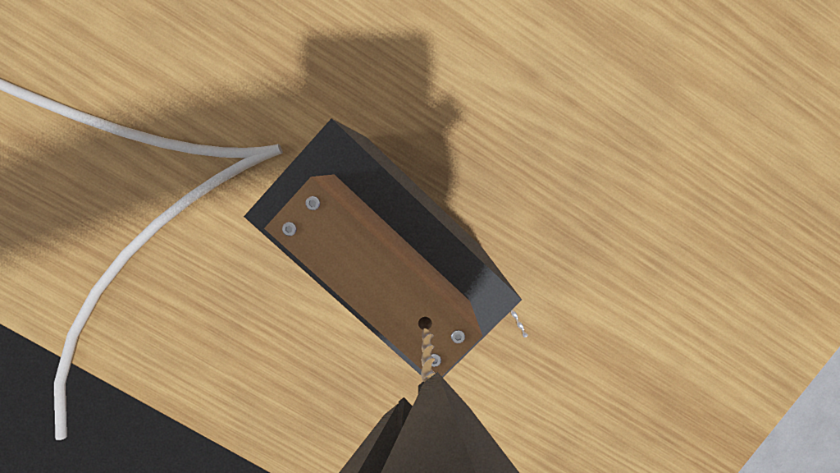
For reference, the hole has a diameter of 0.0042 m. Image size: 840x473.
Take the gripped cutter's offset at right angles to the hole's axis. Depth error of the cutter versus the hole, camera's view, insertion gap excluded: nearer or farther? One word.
nearer

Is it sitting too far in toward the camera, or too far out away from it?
Too far in toward the camera

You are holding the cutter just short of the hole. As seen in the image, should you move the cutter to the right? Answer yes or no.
No

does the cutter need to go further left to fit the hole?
yes

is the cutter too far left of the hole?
no
